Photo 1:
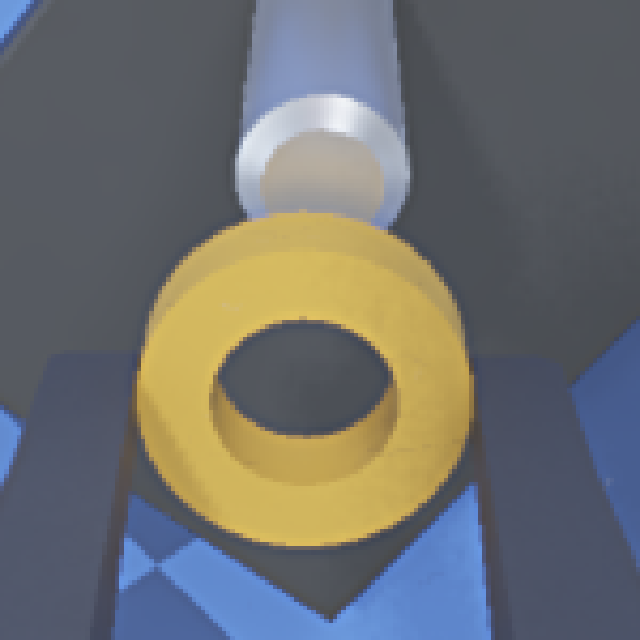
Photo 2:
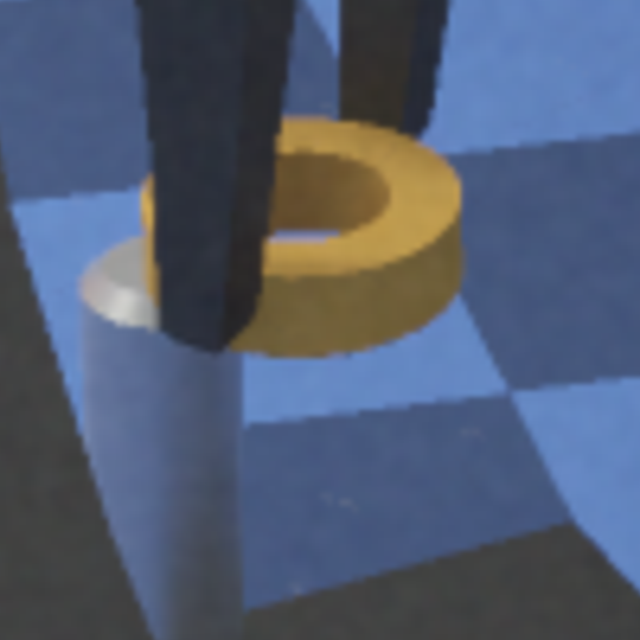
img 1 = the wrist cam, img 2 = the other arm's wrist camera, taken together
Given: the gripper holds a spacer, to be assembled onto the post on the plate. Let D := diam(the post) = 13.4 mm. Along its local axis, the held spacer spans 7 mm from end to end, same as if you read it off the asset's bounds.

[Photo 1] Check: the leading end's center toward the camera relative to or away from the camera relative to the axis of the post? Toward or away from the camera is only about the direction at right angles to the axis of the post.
Away

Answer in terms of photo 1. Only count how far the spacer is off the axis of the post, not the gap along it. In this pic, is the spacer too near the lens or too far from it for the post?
Too far

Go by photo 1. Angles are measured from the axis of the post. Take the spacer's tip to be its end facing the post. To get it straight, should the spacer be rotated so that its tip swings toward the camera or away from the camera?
Toward the camera

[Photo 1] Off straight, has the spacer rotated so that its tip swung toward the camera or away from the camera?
Away from the camera
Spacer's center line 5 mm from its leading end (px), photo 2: (301, 222)
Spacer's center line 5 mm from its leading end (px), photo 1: (304, 389)
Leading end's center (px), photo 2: (303, 276)

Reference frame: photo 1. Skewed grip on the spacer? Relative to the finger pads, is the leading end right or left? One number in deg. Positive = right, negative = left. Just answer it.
0
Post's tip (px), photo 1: (322, 186)
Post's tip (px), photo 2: (160, 264)

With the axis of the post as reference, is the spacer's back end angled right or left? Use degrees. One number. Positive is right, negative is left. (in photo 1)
0
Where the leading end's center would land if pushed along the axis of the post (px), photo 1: (305, 340)
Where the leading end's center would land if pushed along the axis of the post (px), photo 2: (303, 310)

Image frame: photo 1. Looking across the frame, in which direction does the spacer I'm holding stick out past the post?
To the left.

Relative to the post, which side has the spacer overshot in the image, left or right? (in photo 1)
Left
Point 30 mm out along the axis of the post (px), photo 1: (320, 379)
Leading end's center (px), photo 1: (305, 359)
